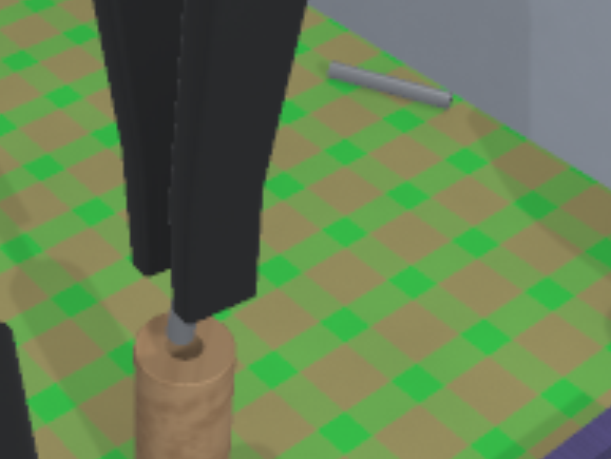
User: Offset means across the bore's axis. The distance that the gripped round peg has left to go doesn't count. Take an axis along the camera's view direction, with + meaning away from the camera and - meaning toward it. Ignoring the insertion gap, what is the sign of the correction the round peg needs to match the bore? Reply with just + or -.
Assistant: +
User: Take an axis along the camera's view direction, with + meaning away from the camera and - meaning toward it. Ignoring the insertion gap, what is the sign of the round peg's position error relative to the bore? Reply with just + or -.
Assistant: -
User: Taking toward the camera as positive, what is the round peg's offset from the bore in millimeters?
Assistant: 3.2 mm
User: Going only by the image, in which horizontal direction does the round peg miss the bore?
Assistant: Leftward
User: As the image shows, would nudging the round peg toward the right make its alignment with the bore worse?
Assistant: No
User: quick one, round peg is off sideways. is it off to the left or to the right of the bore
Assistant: to the left
